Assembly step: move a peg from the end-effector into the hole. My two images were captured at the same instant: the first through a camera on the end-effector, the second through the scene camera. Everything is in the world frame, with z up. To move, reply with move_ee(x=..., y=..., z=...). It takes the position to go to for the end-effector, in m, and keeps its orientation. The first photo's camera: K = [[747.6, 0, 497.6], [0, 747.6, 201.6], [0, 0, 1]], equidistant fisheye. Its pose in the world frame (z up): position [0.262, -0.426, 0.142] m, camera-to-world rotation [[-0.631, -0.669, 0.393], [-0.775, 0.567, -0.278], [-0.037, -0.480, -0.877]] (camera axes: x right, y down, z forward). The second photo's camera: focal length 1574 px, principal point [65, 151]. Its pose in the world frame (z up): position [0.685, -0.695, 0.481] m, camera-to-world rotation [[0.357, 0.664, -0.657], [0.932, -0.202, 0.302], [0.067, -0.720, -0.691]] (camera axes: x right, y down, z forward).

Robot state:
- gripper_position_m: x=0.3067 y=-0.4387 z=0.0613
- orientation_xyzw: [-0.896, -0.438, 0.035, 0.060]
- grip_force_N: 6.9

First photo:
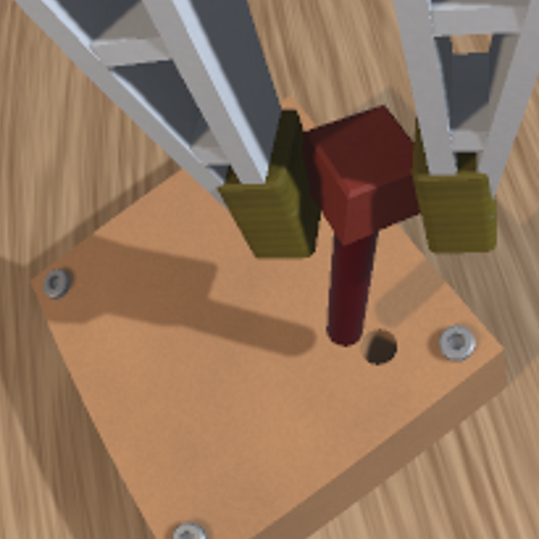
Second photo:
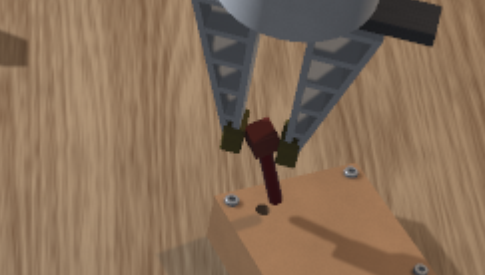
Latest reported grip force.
6.9 N
